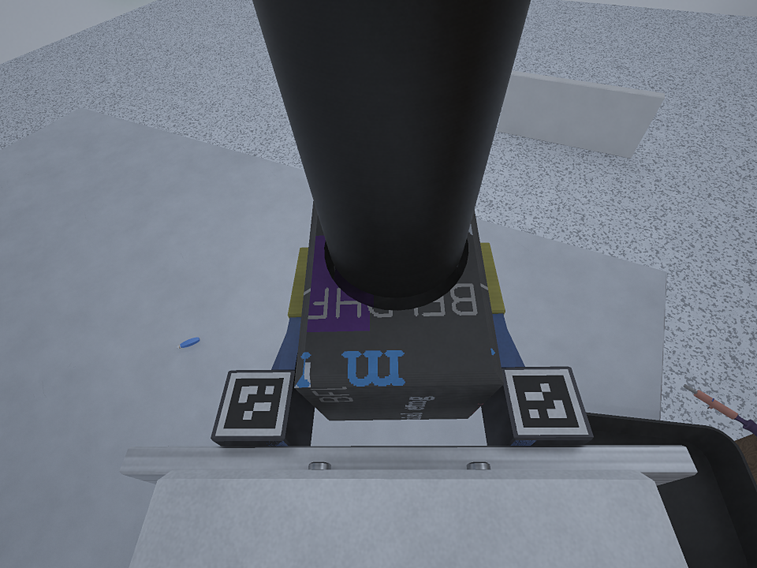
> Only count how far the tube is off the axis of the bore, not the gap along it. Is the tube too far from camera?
Yes

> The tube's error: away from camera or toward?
Away from the camera.
